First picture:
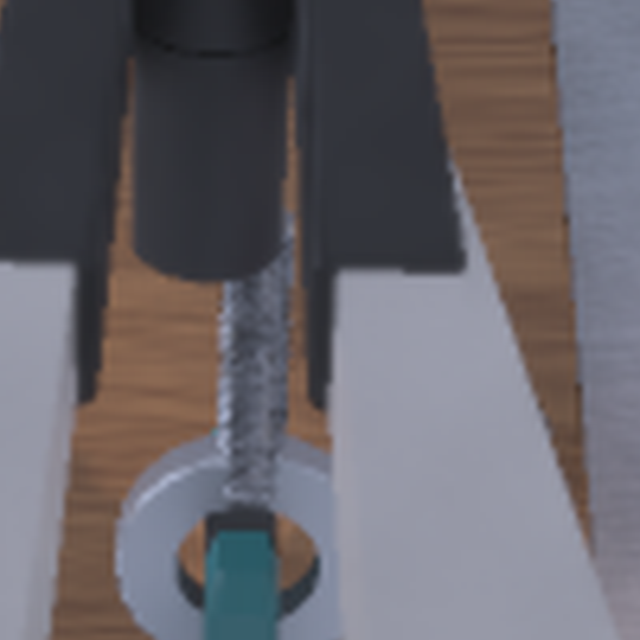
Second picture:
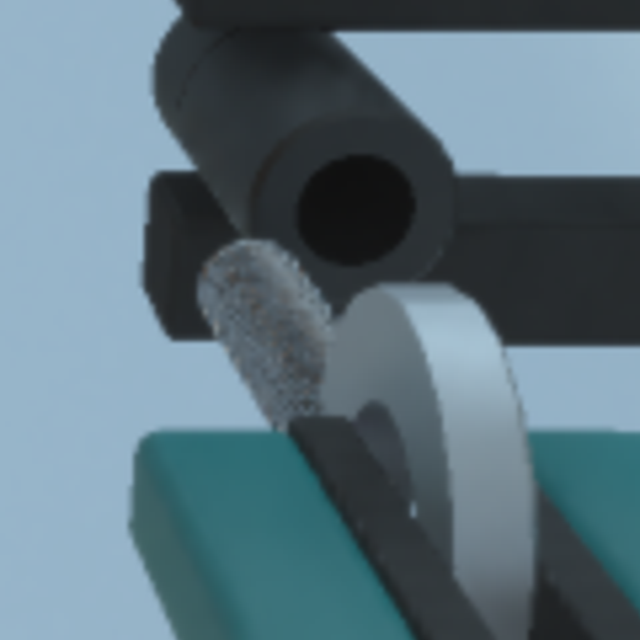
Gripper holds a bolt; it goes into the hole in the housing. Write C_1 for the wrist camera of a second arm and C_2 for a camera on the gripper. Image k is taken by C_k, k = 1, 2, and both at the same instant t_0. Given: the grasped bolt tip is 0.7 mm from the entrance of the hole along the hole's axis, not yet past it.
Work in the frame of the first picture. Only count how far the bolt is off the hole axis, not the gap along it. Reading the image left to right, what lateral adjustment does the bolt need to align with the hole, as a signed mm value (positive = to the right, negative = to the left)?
-3 mm
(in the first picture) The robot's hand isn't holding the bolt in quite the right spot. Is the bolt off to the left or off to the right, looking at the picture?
It's off to the right.
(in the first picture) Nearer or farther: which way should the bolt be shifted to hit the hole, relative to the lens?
Nearer
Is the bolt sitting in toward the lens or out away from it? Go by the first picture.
out
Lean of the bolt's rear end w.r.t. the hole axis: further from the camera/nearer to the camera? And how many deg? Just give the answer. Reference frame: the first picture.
0°
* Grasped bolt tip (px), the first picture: (260, 217)
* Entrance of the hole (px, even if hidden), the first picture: (207, 245)
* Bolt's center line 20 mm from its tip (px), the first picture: (250, 461)
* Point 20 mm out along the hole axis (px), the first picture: (200, 496)
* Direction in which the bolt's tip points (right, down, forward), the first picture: [0.03, -0.93, -0.36]
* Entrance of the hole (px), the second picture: (355, 210)
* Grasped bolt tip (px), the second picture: (248, 286)
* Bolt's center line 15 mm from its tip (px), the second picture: (328, 407)
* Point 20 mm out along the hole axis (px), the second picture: (484, 367)
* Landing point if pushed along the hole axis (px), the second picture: (245, 280)
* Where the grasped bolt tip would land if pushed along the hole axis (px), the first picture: (260, 208)
